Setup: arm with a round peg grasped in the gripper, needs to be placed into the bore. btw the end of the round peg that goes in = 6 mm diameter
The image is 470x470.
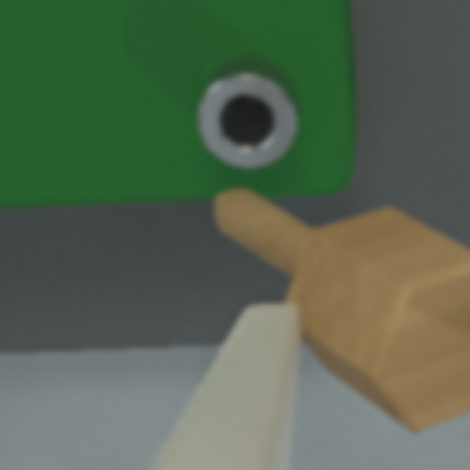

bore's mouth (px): (246, 122)
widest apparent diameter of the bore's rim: 57 px
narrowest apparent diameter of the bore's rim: 52 px
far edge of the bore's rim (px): (240, 147)
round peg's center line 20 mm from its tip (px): (307, 256)
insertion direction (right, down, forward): [0.00, -0.44, 0.90]
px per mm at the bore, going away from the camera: 6.9
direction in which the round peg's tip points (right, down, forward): [-0.55, -0.33, 0.77]
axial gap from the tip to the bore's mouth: 24.6 mm
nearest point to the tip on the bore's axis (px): (228, 193)
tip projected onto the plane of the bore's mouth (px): (242, 132)
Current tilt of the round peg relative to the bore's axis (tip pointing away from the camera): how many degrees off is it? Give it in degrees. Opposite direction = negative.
13
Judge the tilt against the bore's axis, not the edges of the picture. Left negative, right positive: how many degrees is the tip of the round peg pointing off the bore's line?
-31°
